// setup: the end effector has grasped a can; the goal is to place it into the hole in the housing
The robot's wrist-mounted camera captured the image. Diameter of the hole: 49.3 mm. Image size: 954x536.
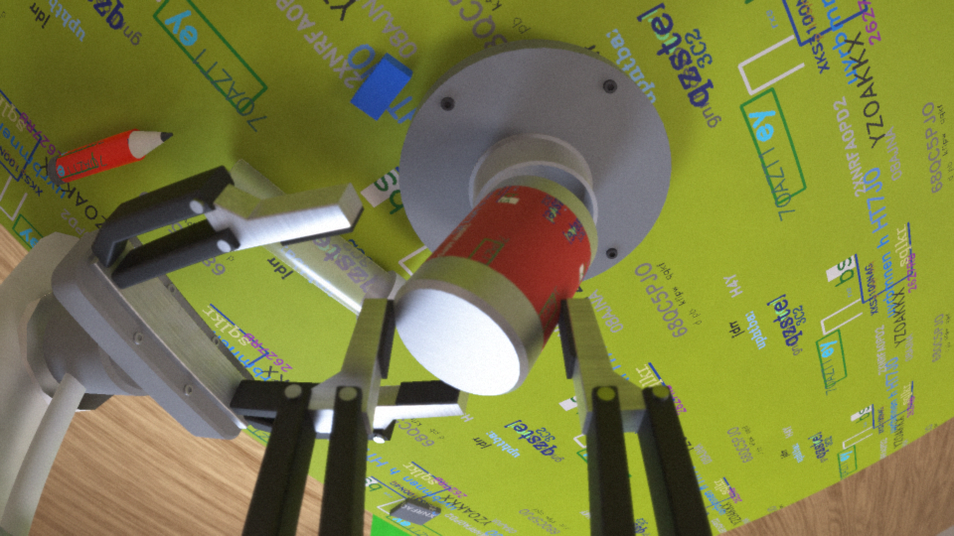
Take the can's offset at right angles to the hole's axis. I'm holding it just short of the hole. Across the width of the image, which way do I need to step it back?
To the left.

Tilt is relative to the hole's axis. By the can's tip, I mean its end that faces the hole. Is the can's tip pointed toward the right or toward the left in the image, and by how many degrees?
Toward the right, 28°

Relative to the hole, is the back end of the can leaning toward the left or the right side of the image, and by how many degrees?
Toward the left side, 28 degrees

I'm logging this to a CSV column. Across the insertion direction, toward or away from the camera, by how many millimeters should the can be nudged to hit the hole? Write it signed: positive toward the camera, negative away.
-6.4

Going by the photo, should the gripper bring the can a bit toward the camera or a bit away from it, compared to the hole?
A bit away from the camera, 6.4 mm.

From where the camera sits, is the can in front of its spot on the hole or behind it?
in front
